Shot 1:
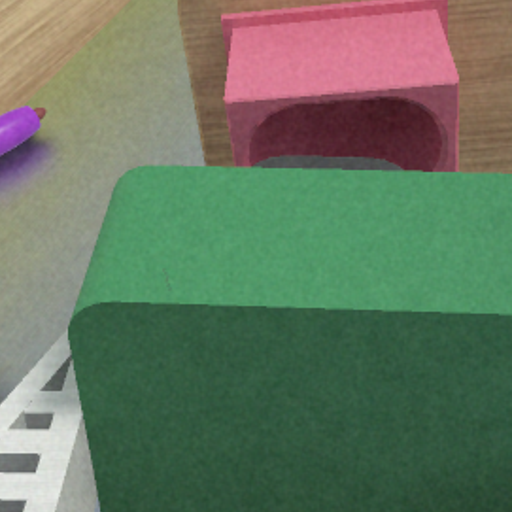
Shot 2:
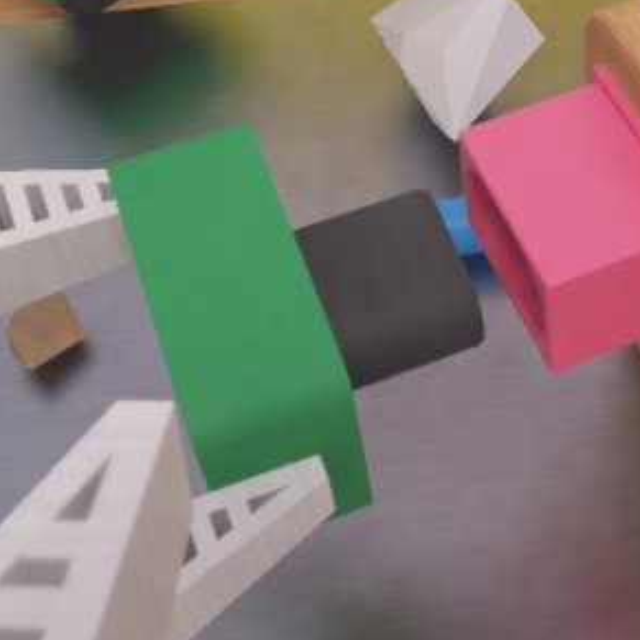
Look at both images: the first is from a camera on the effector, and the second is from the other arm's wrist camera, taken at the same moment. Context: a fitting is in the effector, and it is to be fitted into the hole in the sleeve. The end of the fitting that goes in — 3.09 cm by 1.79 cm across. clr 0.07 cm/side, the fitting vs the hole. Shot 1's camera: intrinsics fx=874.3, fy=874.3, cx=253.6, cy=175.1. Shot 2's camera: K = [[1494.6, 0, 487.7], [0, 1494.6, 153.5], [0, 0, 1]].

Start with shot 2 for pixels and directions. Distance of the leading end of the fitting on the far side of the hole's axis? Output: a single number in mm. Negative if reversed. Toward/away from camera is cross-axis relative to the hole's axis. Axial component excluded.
+4.7

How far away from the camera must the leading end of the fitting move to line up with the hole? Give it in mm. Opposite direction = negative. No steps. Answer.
-4.7

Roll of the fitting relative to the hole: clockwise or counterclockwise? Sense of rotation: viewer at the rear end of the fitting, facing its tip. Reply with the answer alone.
clockwise

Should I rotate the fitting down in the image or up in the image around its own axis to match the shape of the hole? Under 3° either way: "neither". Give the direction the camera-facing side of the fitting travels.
up

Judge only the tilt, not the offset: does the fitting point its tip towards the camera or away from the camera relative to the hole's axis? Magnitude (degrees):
towards, 1°
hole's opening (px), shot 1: [344, 154]
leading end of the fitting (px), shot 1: [325, 200]
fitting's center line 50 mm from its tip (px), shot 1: [329, 458]
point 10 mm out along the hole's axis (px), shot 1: [348, 190]
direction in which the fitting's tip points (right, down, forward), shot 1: [0.06, -0.57, 0.82]
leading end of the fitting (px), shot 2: [453, 264]
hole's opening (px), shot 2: [503, 252]
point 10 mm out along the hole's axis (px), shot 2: [449, 272]
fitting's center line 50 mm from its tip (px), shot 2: [173, 361]
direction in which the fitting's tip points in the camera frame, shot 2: [0.93, -0.31, 0.21]
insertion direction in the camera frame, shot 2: [0.92, -0.33, 0.22]
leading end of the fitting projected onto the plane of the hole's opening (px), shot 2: [496, 248]
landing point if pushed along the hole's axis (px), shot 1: [324, 172]
